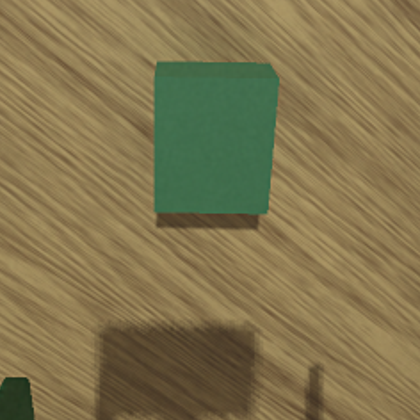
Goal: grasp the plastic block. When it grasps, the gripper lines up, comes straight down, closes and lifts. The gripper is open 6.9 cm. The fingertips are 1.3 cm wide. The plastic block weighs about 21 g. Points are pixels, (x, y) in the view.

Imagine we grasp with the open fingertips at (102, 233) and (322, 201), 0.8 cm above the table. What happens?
A finger catches its edge, and pushes it aside.
